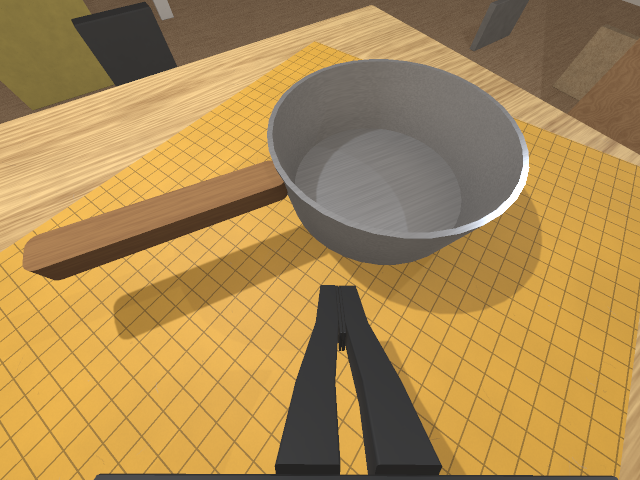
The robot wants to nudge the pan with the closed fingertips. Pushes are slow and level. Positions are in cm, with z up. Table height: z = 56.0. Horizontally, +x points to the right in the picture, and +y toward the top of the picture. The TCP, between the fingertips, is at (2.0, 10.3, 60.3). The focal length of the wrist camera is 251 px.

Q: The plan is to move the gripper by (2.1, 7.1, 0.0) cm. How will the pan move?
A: It slides along with almost no turn.

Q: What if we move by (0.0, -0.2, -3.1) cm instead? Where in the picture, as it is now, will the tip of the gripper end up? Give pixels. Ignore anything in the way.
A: (334, 311)

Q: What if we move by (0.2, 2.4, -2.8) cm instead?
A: (336, 270)

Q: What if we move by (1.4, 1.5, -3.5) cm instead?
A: (354, 287)

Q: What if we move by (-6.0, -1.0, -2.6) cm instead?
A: (233, 323)

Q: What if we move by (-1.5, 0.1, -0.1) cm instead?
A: (309, 291)

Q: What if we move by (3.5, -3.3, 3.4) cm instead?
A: (449, 362)

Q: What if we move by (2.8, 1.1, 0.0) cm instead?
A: (387, 273)
